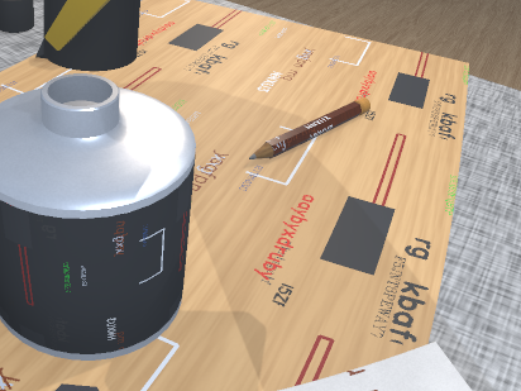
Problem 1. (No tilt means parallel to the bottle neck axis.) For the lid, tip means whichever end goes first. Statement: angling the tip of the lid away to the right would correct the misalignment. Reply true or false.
true

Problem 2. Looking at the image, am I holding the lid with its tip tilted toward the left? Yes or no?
Yes

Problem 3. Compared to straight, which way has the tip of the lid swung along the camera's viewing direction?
Toward the camera

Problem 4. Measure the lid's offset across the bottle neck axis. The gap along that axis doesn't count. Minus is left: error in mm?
3.3 mm

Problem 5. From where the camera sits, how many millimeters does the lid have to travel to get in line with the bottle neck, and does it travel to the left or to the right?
3.3 mm, to the left

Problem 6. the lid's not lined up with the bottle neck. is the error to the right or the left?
to the right

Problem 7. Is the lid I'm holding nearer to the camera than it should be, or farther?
It's farther than it should be.

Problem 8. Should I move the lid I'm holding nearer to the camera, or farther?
I should move it nearer.

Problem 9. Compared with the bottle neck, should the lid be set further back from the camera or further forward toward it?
Further forward
